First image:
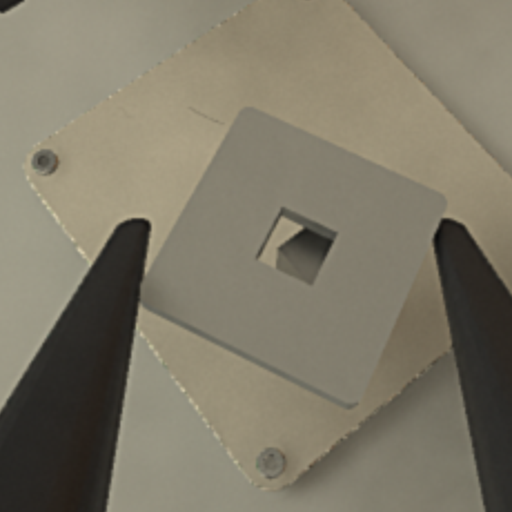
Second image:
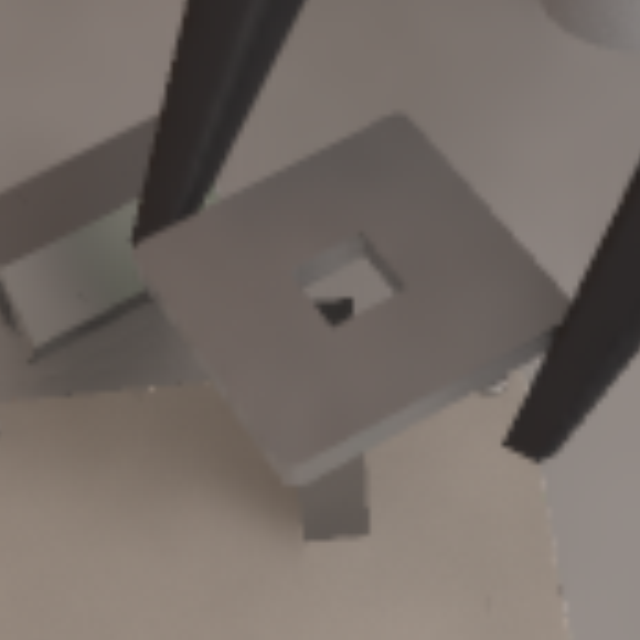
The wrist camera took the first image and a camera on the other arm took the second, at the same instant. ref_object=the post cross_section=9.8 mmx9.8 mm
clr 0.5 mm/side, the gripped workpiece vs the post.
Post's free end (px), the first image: (314,251)
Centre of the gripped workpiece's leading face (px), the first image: (295,254)
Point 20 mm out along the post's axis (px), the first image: (321,215)
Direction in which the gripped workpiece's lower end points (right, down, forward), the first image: [-0.05, 0.43, 0.90]
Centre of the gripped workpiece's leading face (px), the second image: (350,302)
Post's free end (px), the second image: (317,330)
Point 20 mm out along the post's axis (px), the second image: (308,228)
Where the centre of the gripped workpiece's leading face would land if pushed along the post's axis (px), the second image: (352,331)
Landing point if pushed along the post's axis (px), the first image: (293,263)
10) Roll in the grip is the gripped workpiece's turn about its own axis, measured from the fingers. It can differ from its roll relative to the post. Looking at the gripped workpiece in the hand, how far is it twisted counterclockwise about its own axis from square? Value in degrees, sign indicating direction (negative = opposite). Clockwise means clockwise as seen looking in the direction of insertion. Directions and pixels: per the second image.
-26
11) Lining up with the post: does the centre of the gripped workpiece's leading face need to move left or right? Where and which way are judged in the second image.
Left
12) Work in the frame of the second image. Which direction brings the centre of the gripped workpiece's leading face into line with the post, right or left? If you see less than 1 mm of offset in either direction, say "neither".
Left
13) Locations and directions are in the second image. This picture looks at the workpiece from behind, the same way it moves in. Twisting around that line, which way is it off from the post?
Counterclockwise.
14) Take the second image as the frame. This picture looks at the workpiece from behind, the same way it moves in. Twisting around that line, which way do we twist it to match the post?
Clockwise.
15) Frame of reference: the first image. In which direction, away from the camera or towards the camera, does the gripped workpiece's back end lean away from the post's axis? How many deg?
Away, 2 deg
